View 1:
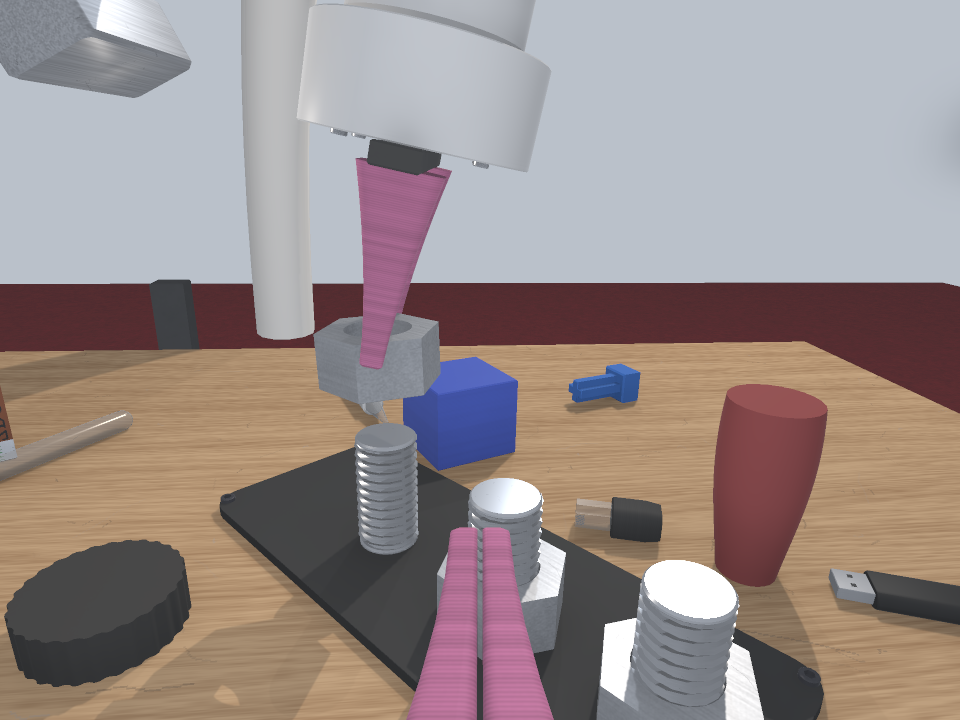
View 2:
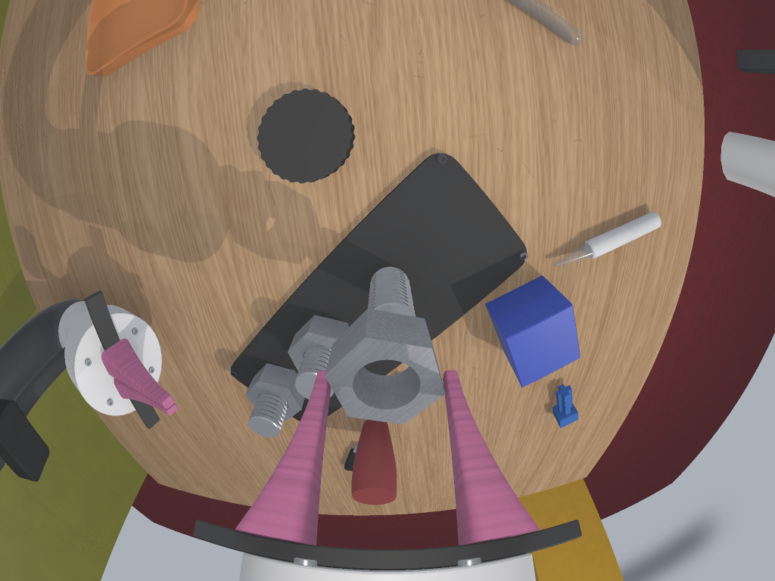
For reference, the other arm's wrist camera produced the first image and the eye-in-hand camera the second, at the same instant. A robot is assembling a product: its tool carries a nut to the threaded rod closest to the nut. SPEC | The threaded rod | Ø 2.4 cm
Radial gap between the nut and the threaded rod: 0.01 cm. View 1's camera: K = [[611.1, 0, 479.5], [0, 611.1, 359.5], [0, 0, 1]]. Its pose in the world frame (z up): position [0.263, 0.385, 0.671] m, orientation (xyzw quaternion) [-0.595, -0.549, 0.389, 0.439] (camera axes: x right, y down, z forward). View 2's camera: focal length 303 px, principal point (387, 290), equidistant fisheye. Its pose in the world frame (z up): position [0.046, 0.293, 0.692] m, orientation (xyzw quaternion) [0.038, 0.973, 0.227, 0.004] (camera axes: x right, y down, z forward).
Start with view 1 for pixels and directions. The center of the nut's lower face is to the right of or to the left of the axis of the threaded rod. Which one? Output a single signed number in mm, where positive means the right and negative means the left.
-0.8

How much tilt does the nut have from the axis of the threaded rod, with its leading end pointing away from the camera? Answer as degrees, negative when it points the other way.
-1

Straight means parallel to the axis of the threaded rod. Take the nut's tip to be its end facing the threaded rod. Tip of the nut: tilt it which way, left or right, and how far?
2° to the left

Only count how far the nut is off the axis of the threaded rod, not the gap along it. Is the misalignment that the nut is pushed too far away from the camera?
No

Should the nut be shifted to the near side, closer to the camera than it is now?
No

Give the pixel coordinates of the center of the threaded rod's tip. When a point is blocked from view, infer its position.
(385, 434)

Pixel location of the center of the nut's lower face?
(381, 381)

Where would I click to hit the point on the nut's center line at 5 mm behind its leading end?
(380, 368)

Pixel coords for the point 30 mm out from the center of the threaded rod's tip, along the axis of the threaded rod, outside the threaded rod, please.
(383, 359)

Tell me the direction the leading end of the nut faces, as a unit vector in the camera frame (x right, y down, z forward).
[0.02, 0.95, 0.31]

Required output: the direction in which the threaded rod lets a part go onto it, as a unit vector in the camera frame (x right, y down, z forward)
[-0.02, 0.95, 0.31]

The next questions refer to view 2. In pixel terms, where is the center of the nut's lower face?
(386, 353)

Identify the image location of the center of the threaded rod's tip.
(391, 324)

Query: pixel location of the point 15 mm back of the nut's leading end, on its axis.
(386, 376)

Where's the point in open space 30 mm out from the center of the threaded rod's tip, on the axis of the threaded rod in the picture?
(393, 365)

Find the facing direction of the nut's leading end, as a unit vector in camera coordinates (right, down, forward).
[-0.01, -0.41, 0.91]

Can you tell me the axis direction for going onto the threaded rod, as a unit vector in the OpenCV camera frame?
[-0.01, -0.44, 0.90]

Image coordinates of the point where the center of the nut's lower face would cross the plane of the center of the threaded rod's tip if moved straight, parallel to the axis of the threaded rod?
(385, 324)

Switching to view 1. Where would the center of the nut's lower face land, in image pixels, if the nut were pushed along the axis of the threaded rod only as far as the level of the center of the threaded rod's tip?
(383, 437)
